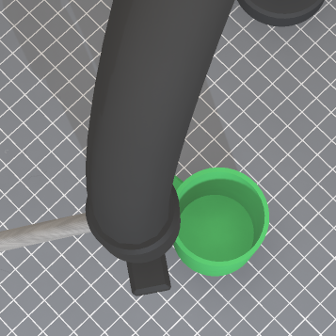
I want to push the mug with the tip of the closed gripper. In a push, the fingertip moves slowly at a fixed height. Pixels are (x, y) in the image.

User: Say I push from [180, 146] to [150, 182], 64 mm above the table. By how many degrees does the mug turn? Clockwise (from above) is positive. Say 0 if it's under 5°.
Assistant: -25
